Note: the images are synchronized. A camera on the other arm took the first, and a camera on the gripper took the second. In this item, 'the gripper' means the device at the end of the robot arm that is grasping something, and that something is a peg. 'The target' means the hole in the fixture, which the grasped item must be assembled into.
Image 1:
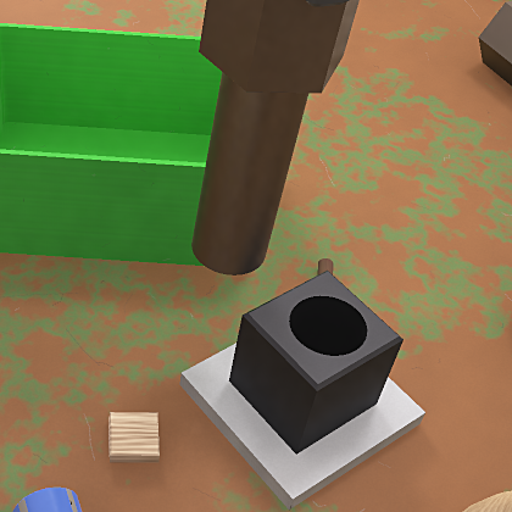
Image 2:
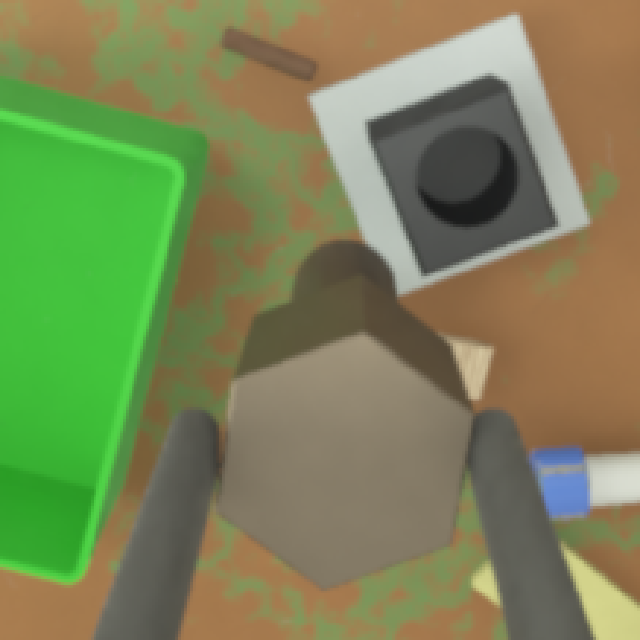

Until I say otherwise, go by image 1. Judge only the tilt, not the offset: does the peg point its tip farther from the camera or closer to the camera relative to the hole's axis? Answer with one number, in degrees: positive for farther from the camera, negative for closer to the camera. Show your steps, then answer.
If it were straight, the peg would be seen about 45° from end-on
It's seen about 46° from end-on
Its rear end leans 46 - 45 = 1° farther from the camera, so its tip points closer to the camera
So: -1

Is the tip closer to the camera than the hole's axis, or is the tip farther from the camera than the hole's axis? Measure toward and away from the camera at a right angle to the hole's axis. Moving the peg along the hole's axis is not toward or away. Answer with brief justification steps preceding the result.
Tip at (227, 251), hole at (328, 325)
Gap along the axis ≈ 9.6 mm
Pushed straight in, it lands at (224, 269)
Its miss has a component of 30.5 px farther from the camera
Scale that way ≈ 1.96 px/mm
Offset = 30.5 / 1.96 = 15.6 mm
So: Farther

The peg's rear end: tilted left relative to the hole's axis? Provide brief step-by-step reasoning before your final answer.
Tip at (227, 251)
50 mm back along its center line: (251, 145)
If it were straight, that would be at (246, 146)
The difference has a component of 5.0 px right
At about 3.01 px/mm, that's 5.0 / 3.01 = 1.7 mm
Its rear end leans asin(1.7 / 50) = 2° that way, so its tip points left
So: No
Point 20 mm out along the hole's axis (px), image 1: (339, 288)
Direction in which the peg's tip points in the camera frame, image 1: [-0.09, 0.66, 0.74]
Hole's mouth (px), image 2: (467, 177)
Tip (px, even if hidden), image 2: (344, 288)
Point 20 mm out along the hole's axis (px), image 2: (475, 190)
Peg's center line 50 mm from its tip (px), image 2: (344, 337)
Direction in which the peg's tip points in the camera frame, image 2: [0.00, -0.21, 0.98]
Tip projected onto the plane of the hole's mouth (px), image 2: (344, 279)
